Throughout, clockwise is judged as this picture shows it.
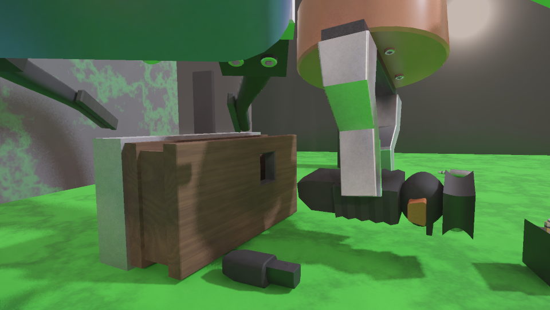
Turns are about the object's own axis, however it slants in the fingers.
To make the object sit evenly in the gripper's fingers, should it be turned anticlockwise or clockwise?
Clockwise
